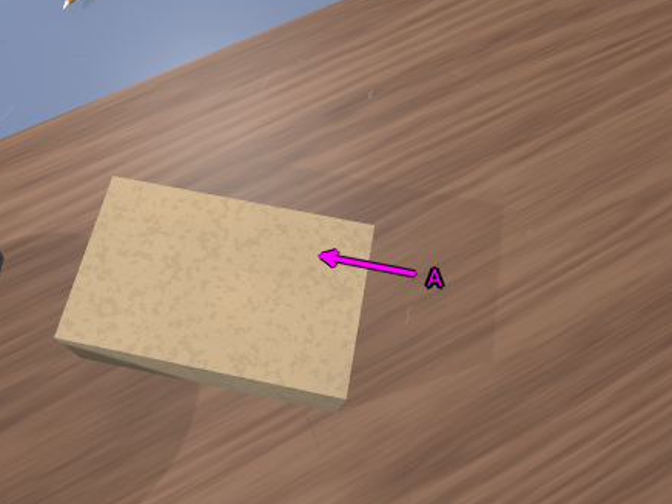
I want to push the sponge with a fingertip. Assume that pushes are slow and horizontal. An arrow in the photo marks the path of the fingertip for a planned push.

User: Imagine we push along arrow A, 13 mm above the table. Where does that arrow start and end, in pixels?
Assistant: From [413, 273] to [322, 256]

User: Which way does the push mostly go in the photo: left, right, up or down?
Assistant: left

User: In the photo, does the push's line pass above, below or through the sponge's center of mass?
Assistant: Above it

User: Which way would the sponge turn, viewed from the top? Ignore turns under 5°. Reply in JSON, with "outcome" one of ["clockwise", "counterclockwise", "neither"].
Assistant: {"outcome": "counterclockwise"}
